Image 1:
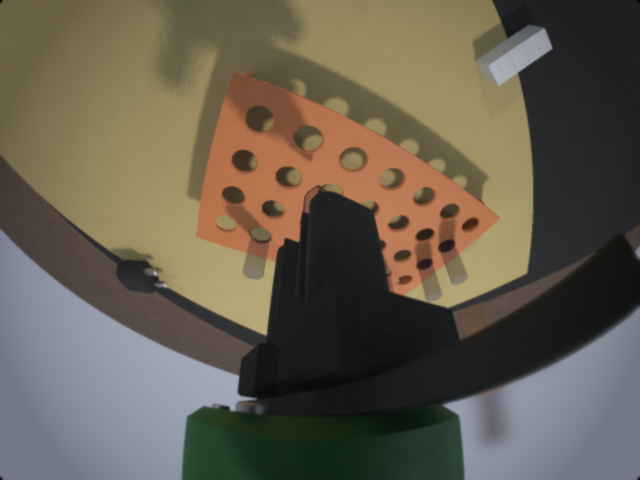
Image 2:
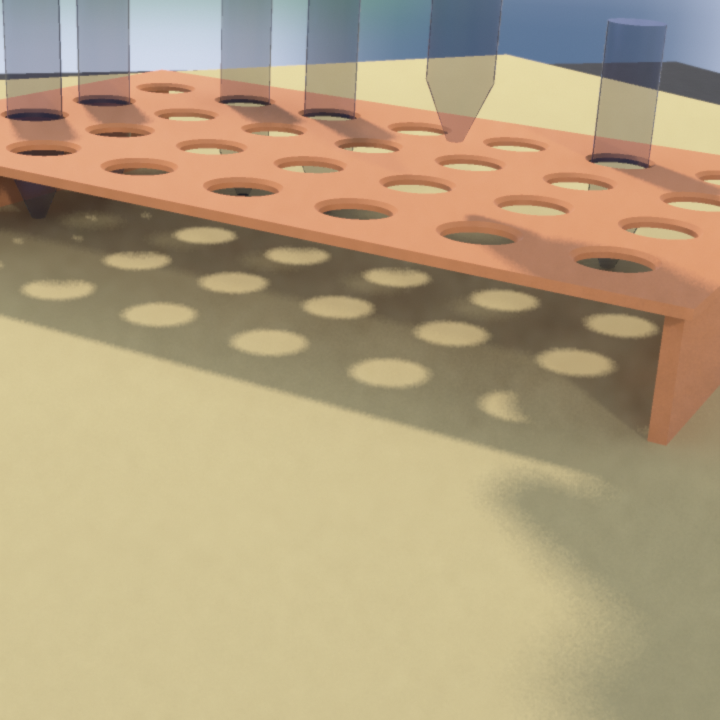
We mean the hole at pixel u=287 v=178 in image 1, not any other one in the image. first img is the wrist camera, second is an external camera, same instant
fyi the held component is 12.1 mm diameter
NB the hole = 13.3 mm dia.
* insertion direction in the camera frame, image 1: [0.00, -0.74, 0.67]
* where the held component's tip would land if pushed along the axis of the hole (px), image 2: (449, 202)
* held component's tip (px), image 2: (454, 140)
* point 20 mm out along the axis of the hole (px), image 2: (545, 95)
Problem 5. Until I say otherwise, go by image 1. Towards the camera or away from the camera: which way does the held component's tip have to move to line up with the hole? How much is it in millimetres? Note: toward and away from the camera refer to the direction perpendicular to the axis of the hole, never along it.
away, 3.9 mm
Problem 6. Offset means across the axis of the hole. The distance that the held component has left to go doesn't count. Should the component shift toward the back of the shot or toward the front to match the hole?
Toward the back
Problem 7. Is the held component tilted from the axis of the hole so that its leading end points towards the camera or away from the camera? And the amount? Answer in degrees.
away, 6.2 deg
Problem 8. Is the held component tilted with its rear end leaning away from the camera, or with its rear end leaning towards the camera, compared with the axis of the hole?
towards
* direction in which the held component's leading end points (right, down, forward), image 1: [0.01, -0.67, 0.75]
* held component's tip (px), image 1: (318, 187)
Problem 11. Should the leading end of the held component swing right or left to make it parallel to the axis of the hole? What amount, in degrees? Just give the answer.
left, 1.2 deg
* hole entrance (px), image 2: (533, 204)
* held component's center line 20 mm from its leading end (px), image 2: (464, 28)
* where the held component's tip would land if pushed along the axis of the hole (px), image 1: (318, 174)
